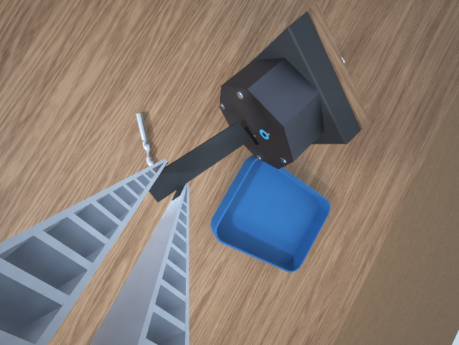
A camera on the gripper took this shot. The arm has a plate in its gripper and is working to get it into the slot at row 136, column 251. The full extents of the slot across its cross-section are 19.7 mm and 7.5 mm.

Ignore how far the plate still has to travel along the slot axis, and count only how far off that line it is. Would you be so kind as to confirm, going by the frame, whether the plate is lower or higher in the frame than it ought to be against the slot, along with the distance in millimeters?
Higher, 8.0 mm
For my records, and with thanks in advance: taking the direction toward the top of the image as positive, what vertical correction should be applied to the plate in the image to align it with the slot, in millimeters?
-8.0 mm
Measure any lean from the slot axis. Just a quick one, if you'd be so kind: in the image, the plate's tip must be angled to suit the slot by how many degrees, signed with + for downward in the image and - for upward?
-7°
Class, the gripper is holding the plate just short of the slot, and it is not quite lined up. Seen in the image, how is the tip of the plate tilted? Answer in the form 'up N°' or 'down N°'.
down 7°
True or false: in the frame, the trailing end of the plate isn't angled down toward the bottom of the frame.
True
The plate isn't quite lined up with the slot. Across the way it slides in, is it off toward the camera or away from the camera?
toward
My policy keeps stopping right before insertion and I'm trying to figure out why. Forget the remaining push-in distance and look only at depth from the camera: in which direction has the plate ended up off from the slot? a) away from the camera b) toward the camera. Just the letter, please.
b
